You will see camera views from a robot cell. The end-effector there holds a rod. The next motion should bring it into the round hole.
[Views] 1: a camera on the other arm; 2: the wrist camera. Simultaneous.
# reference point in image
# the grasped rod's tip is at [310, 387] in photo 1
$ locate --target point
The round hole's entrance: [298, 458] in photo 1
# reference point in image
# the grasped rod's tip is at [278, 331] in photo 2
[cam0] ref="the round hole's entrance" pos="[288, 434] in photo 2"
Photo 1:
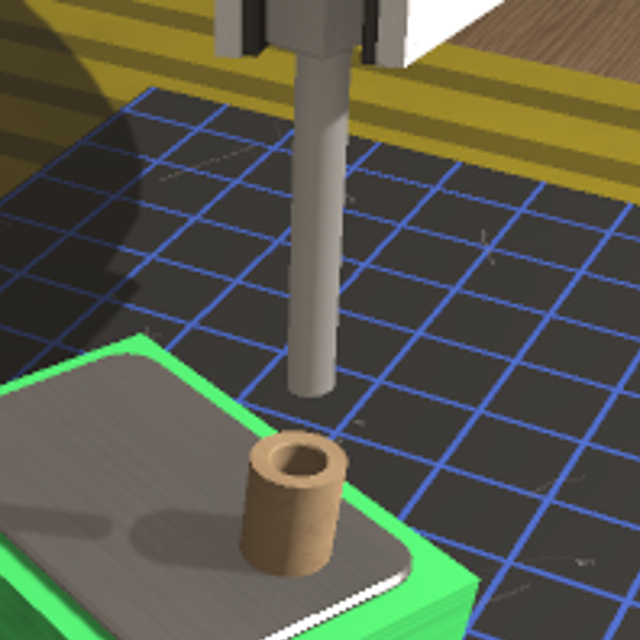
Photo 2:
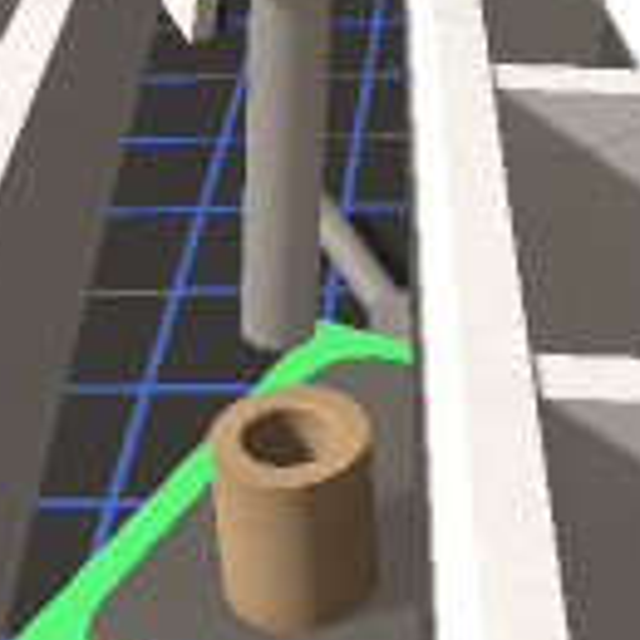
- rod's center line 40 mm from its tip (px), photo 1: [322, 72]
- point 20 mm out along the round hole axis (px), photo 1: [317, 330]
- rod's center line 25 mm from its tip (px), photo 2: [287, 80]
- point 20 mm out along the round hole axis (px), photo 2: [271, 245]
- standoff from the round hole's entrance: 11.4 mm
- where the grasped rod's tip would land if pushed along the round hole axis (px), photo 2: [288, 436]
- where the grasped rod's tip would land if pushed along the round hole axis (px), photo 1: [299, 457]

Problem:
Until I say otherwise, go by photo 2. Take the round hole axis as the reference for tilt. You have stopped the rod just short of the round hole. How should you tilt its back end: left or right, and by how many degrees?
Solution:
Left, 6°

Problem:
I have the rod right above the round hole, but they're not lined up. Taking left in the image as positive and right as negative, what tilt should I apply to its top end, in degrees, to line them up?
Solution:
6°

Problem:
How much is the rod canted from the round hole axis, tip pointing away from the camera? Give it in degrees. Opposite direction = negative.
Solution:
+1

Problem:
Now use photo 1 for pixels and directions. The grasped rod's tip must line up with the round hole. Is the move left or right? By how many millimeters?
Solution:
left, 0.1 mm
